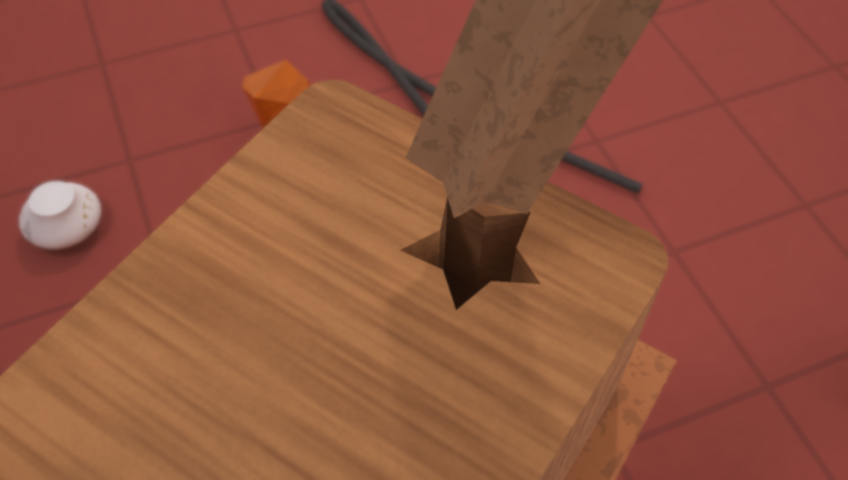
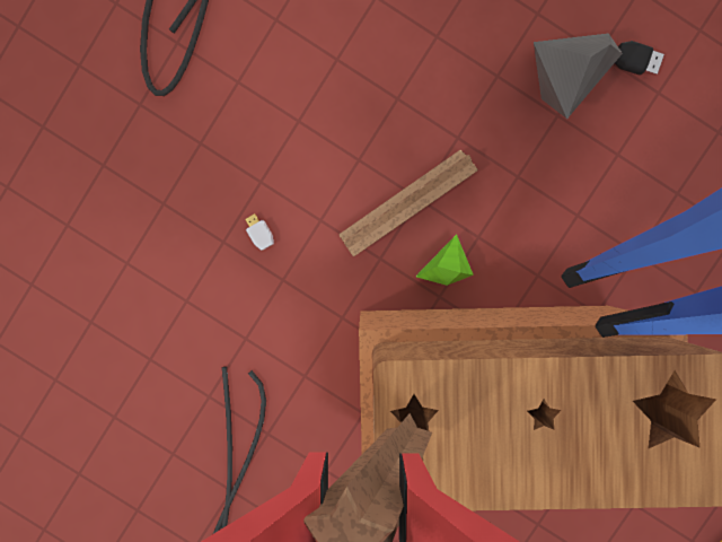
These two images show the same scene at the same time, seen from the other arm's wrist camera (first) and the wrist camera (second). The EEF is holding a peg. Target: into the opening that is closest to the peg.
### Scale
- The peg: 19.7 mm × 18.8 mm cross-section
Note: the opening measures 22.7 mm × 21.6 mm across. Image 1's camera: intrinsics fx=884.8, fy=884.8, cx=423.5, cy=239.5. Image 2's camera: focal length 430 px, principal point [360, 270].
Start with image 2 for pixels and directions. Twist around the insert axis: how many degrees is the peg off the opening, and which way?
2°, clockwise
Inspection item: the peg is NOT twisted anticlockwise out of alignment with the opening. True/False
True
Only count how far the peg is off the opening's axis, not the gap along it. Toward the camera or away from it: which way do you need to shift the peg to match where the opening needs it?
Toward
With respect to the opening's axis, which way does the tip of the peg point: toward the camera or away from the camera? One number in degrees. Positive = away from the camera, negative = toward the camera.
15
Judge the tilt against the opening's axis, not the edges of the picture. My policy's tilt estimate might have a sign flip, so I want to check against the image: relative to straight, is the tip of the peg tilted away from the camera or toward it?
The tip is tilted away from the camera.
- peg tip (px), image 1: [470, 175]
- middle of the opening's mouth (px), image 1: [475, 248]
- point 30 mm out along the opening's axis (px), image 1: [488, 115]
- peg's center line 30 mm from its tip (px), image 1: [554, 17]
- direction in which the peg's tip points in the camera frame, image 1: [-0.31, 0.60, 0.73]
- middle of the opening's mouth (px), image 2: [414, 418]
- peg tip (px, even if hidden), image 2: [409, 438]
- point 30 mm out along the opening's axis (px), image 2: [423, 448]
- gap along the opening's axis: 11.9 mm
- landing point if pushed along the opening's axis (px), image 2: [406, 426]
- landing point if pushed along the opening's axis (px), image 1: [466, 222]
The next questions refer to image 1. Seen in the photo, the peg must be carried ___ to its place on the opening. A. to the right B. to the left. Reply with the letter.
A
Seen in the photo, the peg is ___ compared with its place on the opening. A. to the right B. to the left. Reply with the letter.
B
